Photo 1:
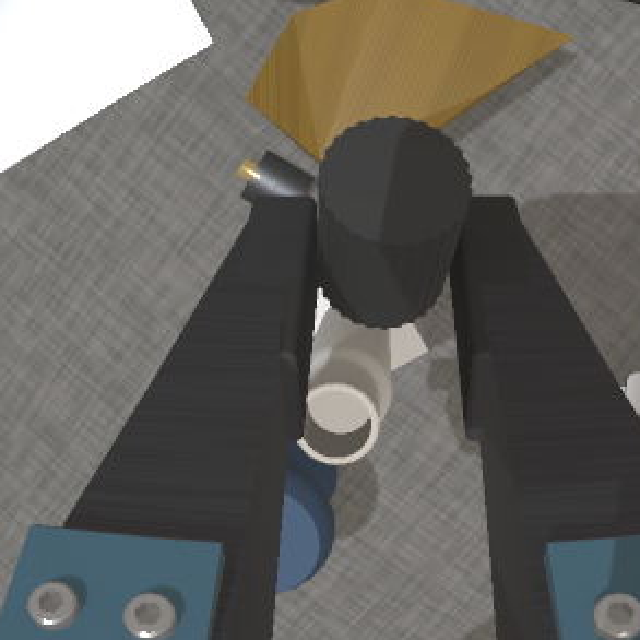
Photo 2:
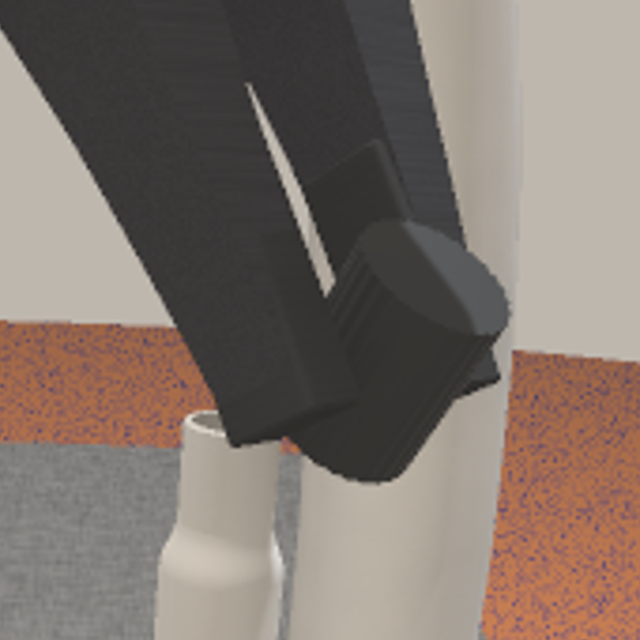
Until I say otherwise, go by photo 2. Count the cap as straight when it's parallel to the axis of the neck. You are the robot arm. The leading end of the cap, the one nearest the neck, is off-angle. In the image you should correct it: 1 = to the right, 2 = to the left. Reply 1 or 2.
1
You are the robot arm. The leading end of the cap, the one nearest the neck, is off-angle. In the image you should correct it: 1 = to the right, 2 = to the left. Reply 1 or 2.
1
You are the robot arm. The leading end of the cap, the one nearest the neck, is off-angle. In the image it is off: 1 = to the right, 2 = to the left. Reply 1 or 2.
2
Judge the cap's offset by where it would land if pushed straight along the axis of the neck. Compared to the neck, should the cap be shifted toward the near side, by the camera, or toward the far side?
Toward the far side, 24 mm.
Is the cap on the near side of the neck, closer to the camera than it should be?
Yes
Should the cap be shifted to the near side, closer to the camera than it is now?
No
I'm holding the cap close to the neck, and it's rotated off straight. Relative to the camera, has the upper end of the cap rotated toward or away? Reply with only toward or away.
toward
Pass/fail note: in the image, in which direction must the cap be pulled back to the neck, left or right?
Left
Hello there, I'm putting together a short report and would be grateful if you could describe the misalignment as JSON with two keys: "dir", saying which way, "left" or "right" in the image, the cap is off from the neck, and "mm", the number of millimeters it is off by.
{"dir": "right", "mm": 15}
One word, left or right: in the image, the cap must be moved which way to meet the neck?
left
